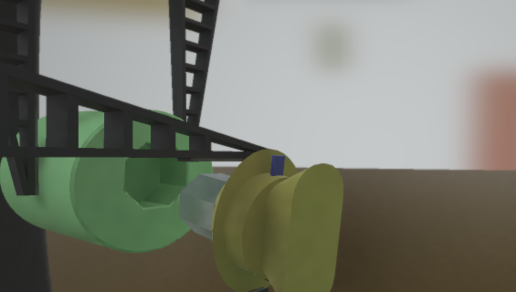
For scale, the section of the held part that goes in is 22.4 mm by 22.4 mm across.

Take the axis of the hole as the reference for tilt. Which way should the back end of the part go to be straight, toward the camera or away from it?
Away from the camera, by 6°.

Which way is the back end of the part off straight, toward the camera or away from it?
Toward the camera, by 6°.

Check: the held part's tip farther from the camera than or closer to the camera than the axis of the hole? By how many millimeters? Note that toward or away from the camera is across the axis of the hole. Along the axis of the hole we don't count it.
farther, 6.8 mm

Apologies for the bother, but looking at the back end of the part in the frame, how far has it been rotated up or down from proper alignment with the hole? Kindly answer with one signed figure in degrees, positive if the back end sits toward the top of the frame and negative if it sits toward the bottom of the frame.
-6°

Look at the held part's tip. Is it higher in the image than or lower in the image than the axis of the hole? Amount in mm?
lower, 7.9 mm

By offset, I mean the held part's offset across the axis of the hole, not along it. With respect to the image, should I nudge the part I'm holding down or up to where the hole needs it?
up

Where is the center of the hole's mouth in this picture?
(158, 175)

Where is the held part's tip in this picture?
(206, 201)

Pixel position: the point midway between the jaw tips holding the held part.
(262, 222)

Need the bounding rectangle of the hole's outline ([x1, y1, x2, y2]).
[125, 143, 187, 207]

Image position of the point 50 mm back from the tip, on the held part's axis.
(293, 232)

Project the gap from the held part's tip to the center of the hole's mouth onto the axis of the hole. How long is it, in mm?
23.1 mm

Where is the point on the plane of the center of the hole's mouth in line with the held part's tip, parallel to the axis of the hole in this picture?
(170, 196)

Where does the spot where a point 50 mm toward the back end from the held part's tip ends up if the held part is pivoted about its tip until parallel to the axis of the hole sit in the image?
(306, 216)
